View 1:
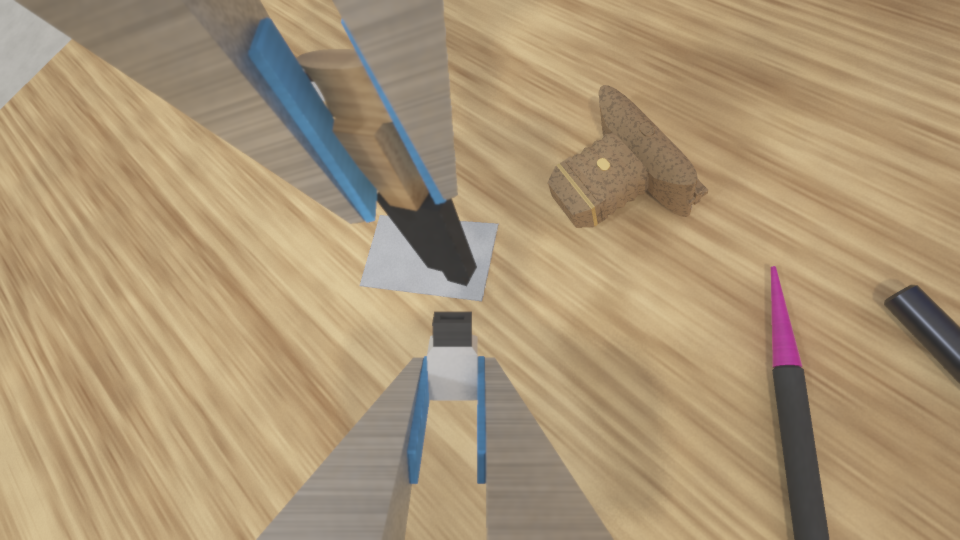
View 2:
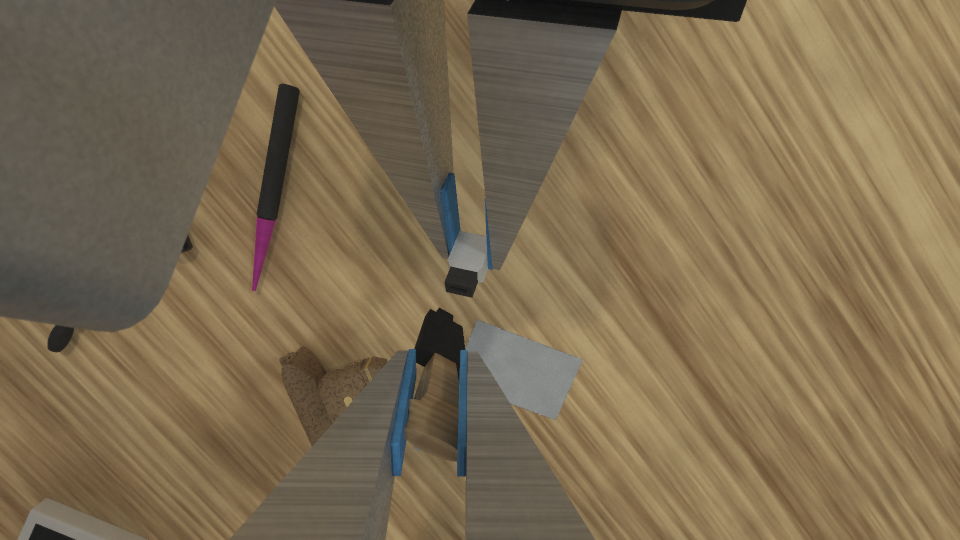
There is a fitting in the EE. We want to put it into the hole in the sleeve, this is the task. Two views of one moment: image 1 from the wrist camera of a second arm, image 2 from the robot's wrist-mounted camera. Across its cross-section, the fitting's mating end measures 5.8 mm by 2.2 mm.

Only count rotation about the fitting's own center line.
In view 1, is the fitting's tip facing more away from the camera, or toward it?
Away

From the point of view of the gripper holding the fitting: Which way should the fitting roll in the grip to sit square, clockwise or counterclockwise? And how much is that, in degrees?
32° counterclockwise

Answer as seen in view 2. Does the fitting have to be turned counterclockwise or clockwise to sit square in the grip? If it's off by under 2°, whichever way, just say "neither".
Counterclockwise

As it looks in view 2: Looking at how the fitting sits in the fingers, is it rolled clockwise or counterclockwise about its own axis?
Clockwise

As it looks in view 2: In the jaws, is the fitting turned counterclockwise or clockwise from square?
Clockwise
